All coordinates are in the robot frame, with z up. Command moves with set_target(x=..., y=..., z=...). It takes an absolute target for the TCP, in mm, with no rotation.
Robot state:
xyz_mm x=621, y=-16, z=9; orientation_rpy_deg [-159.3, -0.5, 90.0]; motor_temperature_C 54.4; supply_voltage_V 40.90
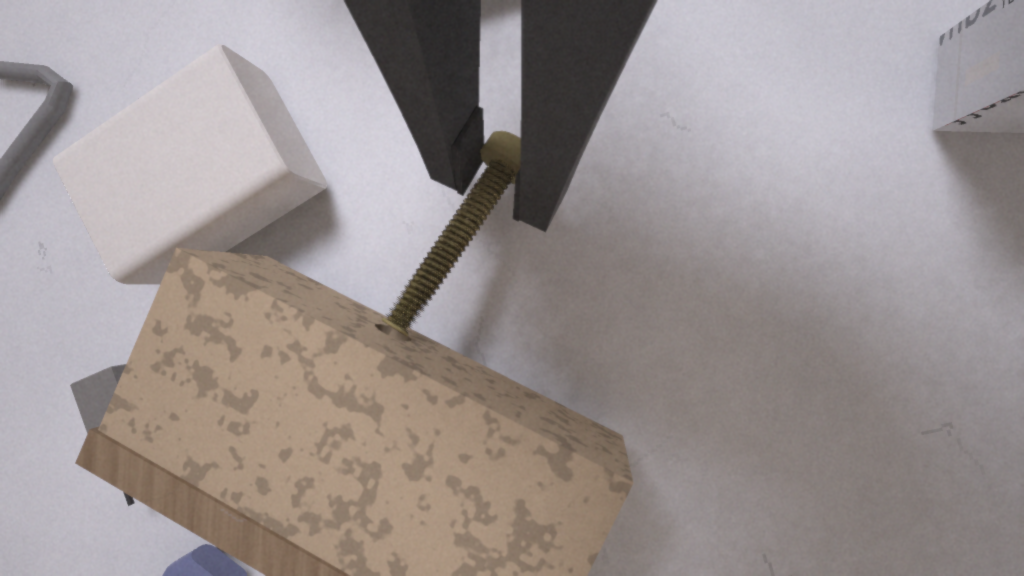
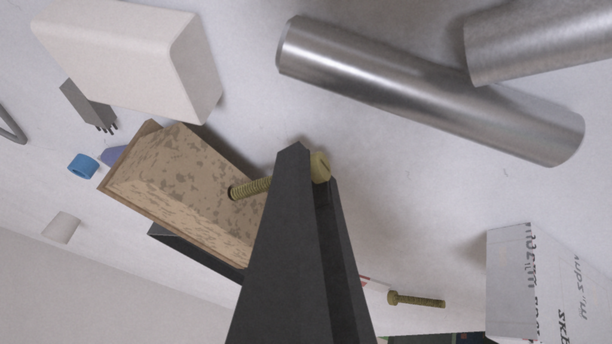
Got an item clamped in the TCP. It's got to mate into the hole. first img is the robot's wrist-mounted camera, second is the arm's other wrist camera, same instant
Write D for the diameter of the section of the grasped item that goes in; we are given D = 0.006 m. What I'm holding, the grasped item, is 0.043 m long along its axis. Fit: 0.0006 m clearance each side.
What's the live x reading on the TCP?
621 mm
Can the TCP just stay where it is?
set_target(x=621, y=-16, z=9)
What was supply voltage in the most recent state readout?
40.90 V
